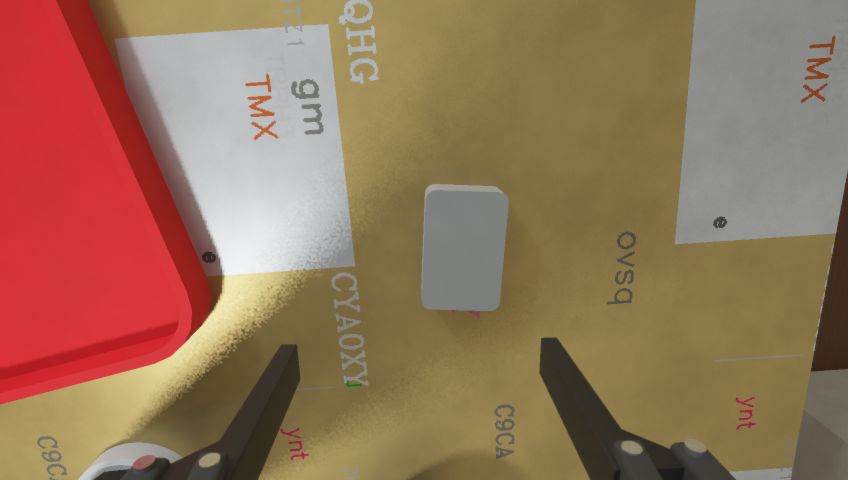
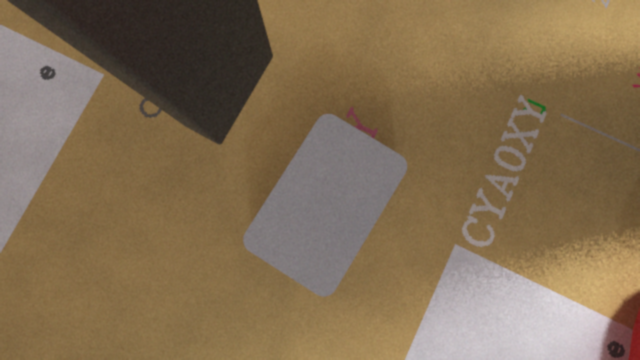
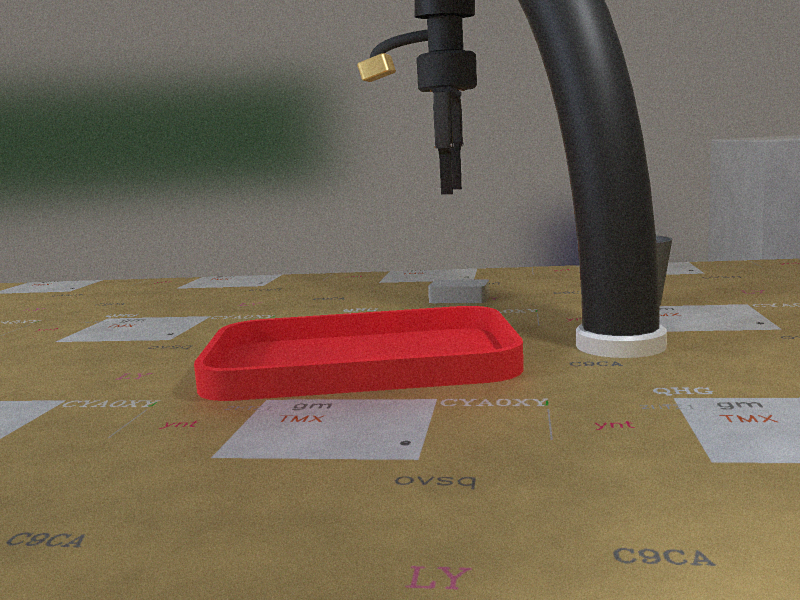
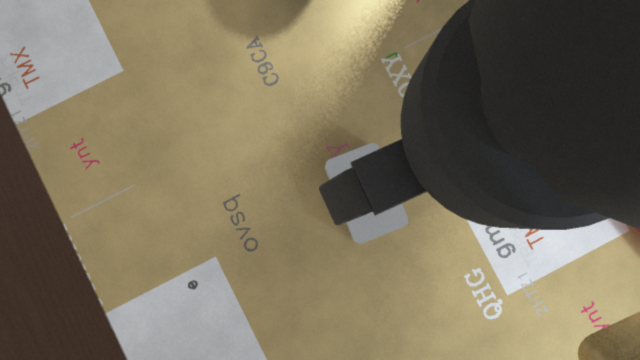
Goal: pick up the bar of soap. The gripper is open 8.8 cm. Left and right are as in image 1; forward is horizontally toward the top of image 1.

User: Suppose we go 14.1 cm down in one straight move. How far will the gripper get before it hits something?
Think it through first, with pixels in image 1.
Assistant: Path of the gripper's tip: (419, 359) to (417, 247)
Height above the table: 15.2 cm to 1.1 cm
After 12.9 cm, a finger hits the bar of soap at (496, 240).
Answer: About 12.9 cm
